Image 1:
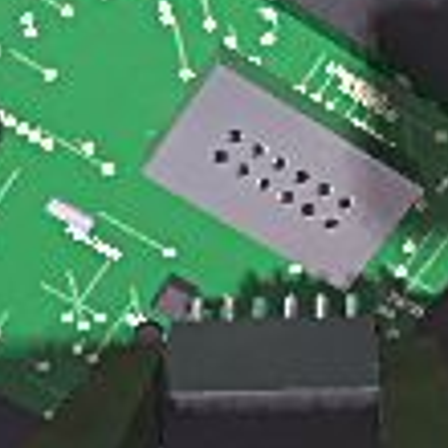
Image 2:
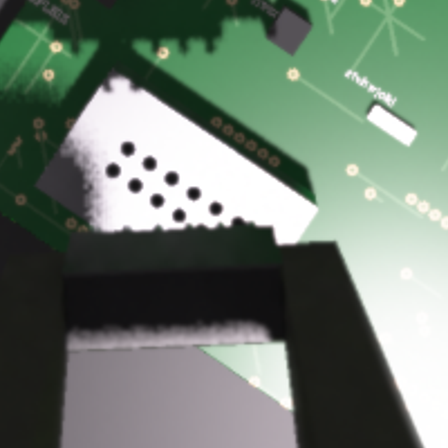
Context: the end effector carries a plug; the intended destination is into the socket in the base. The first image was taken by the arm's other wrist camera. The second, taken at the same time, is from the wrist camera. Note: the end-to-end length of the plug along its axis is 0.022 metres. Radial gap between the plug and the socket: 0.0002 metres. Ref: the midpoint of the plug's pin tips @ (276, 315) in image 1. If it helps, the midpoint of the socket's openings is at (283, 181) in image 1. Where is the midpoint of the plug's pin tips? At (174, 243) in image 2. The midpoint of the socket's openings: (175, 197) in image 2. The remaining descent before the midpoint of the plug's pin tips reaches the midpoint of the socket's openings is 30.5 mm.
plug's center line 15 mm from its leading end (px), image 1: (271, 387)
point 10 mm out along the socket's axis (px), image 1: (285, 216)
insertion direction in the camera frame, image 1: [-0.06, -0.33, 0.94]
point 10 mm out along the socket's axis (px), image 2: (171, 215)
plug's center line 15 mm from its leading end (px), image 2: (174, 286)
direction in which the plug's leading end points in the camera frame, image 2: [0.00, -0.03, 1.00]
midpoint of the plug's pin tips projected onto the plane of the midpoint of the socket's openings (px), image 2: (185, 183)
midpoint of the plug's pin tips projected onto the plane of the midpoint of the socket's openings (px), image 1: (273, 194)
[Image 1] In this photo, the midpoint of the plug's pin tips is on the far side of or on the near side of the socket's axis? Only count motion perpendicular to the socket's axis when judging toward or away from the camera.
far side
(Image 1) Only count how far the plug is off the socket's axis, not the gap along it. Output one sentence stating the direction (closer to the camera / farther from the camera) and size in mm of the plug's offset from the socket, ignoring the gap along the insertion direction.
The plug is 1.8 mm farther from the camera.
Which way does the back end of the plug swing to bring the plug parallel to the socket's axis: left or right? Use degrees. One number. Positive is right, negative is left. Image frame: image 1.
2.7
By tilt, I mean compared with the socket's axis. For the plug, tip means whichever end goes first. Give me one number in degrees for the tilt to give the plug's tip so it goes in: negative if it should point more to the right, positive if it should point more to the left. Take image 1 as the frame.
+2.7°
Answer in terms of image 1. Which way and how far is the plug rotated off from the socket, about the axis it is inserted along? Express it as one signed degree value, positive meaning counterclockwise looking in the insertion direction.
+36.1°
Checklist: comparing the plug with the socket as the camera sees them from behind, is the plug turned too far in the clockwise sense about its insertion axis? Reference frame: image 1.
No
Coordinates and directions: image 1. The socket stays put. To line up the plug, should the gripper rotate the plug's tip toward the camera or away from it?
Rotate the tip 1.7° toward the camera.
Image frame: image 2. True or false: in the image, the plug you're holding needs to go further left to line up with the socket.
True
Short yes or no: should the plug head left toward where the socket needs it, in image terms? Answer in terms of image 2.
Yes
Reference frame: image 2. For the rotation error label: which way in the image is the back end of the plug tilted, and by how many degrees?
Right, 2.8°
